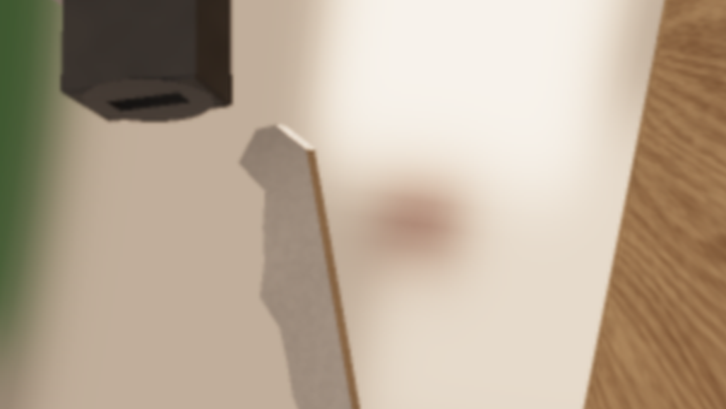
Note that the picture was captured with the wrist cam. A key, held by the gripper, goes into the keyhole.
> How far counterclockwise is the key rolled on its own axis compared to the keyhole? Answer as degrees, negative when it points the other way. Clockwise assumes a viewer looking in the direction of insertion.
5.3
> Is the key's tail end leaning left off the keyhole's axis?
No
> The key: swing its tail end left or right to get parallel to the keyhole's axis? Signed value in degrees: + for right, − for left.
-9.2
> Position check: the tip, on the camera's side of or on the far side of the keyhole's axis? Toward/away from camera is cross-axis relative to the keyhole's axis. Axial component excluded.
Camera's side
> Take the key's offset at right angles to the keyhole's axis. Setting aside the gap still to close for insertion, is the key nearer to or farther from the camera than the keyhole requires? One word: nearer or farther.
nearer
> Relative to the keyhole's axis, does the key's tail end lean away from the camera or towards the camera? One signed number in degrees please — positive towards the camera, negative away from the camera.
-6.5
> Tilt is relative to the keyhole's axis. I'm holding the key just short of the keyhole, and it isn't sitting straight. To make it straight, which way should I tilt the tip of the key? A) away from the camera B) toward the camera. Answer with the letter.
A
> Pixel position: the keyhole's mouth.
(148, 101)
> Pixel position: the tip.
(271, 128)
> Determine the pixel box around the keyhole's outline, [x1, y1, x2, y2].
[105, 91, 191, 111]
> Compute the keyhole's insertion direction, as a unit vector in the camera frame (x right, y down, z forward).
[-0.03, -0.98, 0.19]
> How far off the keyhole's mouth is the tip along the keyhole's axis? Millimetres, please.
4 mm
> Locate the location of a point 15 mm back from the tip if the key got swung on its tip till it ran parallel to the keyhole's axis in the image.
(273, 271)
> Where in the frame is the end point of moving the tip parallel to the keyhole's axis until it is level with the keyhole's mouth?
(270, 90)
